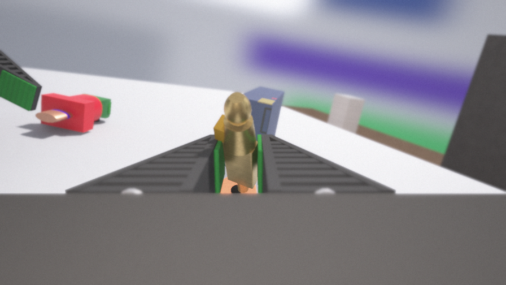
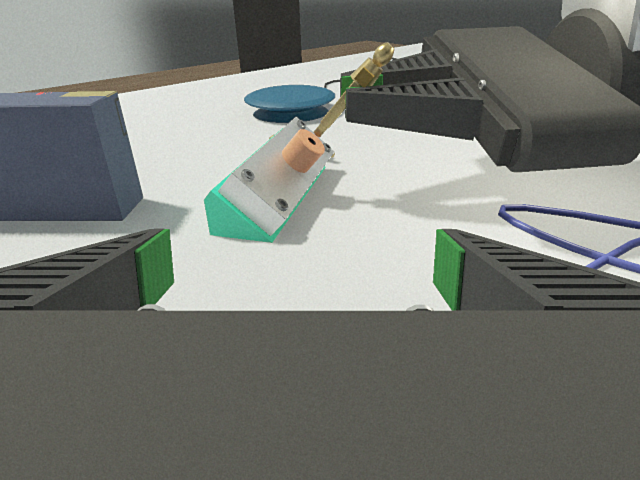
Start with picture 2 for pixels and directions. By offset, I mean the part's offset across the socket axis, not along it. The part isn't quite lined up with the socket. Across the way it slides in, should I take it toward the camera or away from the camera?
toward

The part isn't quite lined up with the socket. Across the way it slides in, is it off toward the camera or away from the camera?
away

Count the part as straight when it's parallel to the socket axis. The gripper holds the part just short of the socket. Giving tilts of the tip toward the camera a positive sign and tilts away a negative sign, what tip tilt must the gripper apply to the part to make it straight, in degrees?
-5.3°

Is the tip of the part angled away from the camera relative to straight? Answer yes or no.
no

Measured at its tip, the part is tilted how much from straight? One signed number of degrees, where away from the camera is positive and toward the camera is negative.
-5.3°
